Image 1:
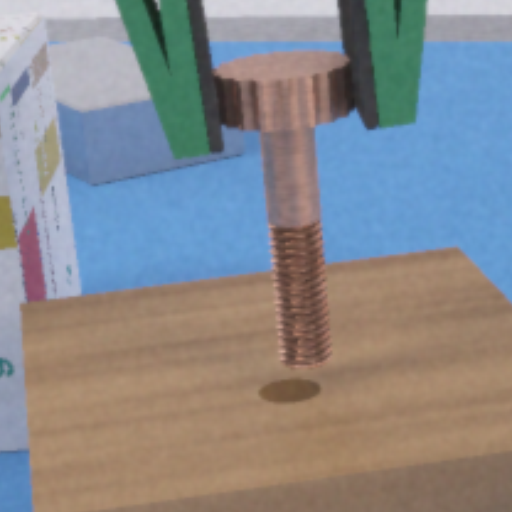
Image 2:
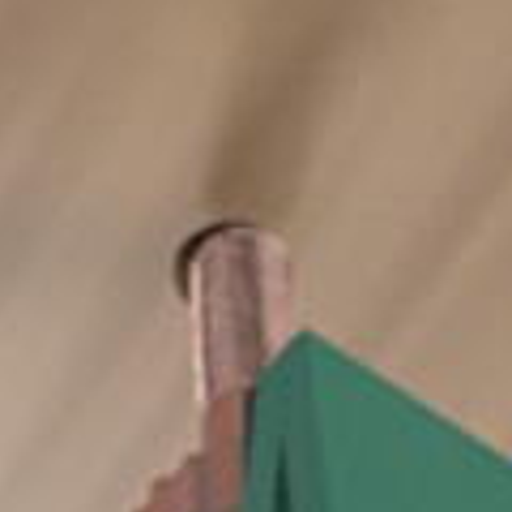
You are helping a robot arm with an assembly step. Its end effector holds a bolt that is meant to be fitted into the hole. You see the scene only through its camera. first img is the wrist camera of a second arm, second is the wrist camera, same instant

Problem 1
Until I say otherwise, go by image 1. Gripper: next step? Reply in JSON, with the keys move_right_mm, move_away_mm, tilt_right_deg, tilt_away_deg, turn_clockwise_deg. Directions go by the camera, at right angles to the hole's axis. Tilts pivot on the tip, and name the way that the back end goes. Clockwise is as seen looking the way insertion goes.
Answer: {"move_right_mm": -1.8, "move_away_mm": -0.7, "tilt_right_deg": 0, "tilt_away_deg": 1, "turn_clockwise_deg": 0}
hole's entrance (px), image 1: [289, 390]
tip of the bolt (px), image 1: [306, 359]
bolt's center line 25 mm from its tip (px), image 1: [283, 93]
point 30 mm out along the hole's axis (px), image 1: [263, 69]
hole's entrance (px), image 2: [229, 271]
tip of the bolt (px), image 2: [242, 268]
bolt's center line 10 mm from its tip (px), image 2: [249, 380]
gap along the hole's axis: 2.7 mm
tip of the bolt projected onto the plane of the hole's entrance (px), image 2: [241, 240]
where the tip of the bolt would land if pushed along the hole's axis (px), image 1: [308, 386]
